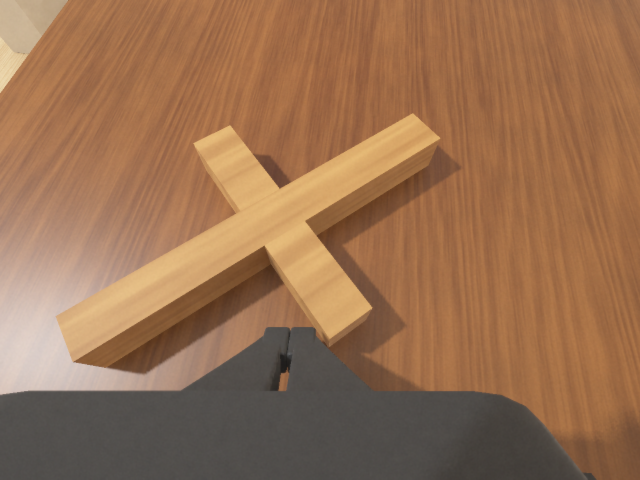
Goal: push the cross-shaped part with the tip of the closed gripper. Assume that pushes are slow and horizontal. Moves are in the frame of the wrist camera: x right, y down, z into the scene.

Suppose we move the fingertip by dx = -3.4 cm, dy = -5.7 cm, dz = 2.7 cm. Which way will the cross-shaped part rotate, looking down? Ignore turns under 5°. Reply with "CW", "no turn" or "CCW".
CW
